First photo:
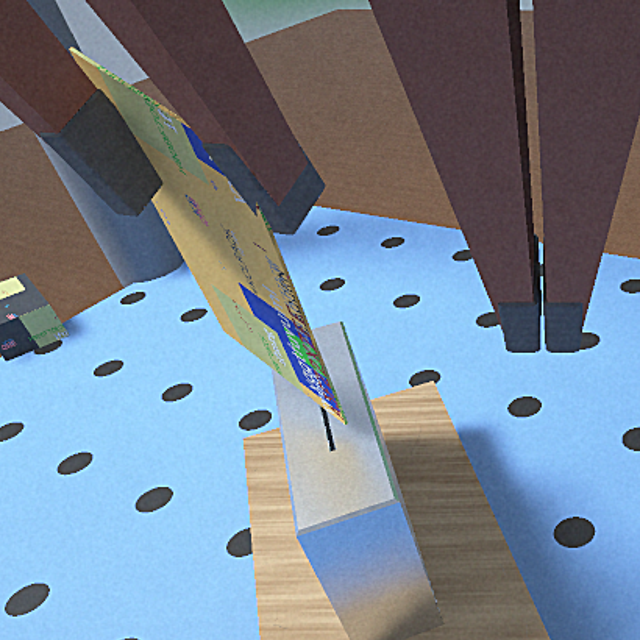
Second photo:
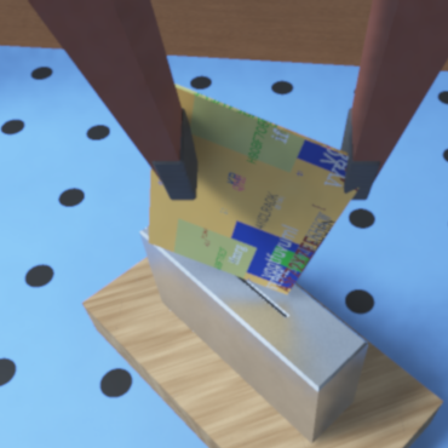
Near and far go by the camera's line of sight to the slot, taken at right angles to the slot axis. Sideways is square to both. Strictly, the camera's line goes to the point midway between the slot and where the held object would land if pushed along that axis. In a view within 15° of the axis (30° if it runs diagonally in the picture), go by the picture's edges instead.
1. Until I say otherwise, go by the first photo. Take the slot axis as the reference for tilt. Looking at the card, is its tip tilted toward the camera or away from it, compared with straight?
away
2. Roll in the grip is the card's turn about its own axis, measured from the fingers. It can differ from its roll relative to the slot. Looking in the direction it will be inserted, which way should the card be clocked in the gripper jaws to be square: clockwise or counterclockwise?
Counterclockwise
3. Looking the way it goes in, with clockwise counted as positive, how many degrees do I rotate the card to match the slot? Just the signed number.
+29
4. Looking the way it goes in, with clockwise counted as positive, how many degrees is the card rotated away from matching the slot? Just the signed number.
-29
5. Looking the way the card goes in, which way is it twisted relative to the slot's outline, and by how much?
Counterclockwise, 29°
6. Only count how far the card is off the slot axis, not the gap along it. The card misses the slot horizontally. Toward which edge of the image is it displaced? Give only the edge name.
left
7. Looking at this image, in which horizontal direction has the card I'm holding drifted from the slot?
To the left.
